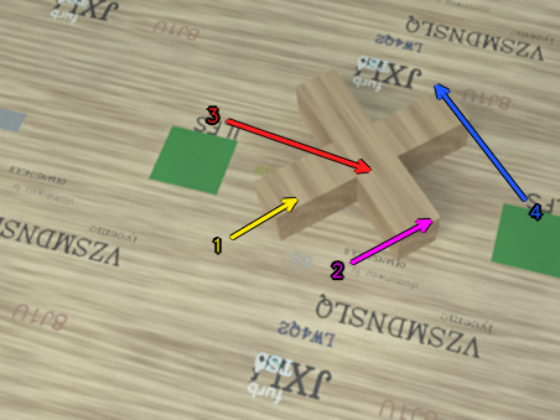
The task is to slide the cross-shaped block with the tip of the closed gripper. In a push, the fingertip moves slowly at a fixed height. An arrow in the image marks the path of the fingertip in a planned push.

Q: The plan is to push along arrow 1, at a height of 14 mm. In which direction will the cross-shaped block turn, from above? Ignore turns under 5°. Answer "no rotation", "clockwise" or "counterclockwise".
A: no rotation
